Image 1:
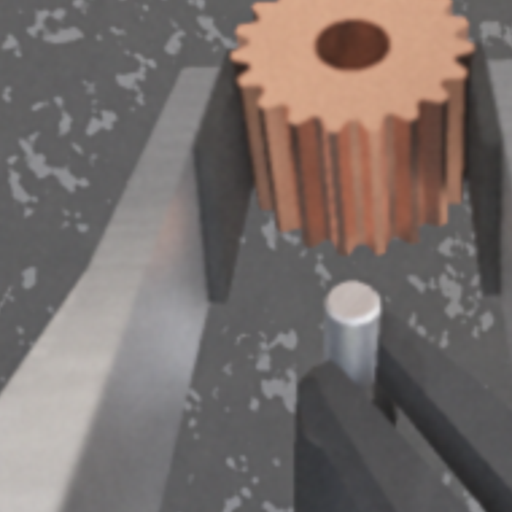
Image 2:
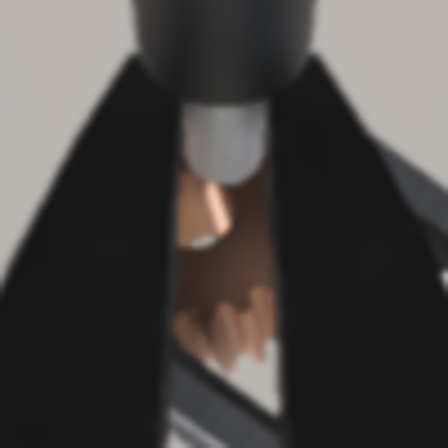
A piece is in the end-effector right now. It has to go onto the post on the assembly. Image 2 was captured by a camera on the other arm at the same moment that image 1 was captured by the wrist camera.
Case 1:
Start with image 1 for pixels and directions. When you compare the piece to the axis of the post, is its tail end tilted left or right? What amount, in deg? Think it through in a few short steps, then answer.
Leading end at [360, 170]
20 mm back along its center line: [352, 52]
If it were straight, that would be at [367, 44]
The difference has a component of 14.4 px left
At about 8.83 px/mm, that's 14.4 / 8.83 = 1.6 mm
Its tail end leans asin(1.6 / 20) = 5° that way, so its leading end points right
Answer: 5 degrees left
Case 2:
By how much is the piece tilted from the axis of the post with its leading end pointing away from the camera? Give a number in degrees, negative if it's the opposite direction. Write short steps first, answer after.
If it were straight, the piece would be seen about 46° from end-on
It's seen about 42° from end-on
Its tail end leans 46 - 42 = 4° closer to the camera, so its leading end points farther from the camera
Answer: 4
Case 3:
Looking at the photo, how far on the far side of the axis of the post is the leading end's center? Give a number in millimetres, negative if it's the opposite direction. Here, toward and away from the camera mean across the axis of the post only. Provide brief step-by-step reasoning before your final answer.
Image 1: leading end at [360, 170], post at [352, 300]
Image 2: leading end at [192, 209], post at [223, 151]
Let g be the gap along the axis, d the offset away from image 1's camera, and s the offset to the right in image 1
s ≈ 0.0 mm
In image 1 it looks 16.1 mm out along the axis: 0.65 g + 0.76 d = 16.1
In image 2 it looks 6.4 mm out along the axis: 0.42 g - 0.49 d + 0.77 s = 6.4
Solving: g = 20.0 mm, d = 4.1 mm
Answer: 4.1
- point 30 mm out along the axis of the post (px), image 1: [362, 133]
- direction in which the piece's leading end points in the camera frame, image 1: [0.02, 0.67, 0.74]
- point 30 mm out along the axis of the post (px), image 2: [223, 259]
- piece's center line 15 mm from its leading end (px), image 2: [208, 253]
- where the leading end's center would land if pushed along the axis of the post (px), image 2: [188, 131]
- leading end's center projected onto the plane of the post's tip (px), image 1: [354, 276]
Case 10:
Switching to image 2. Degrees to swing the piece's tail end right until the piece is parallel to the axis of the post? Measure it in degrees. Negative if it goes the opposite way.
-6
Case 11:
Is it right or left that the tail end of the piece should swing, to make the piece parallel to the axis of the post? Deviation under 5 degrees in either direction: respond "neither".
left
